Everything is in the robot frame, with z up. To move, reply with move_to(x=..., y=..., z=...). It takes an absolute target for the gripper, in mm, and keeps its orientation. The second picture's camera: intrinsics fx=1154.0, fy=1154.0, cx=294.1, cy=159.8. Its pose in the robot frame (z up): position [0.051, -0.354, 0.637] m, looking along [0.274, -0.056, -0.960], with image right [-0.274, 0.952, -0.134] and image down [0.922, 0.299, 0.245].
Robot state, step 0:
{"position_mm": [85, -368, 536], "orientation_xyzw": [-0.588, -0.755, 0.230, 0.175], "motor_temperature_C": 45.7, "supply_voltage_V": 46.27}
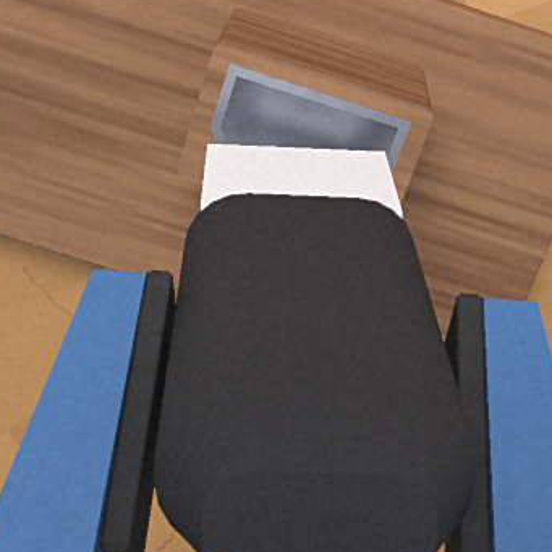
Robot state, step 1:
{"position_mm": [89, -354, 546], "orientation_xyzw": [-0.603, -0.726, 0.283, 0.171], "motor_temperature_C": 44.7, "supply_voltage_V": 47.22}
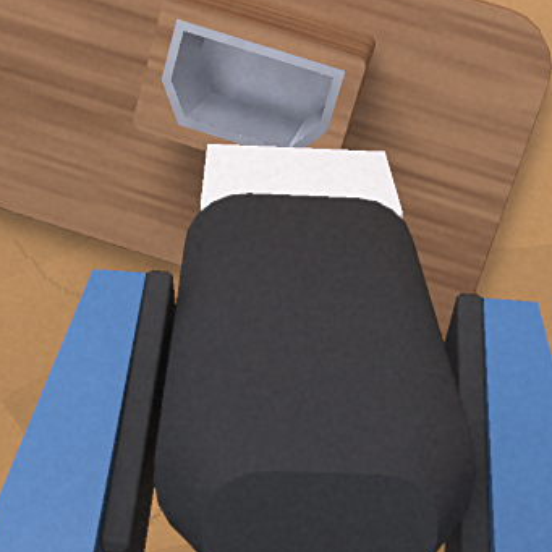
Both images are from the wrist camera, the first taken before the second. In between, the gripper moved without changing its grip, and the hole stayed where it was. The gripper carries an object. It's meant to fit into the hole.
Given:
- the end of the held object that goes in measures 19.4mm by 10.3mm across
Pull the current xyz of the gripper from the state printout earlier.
[89, -354, 546]
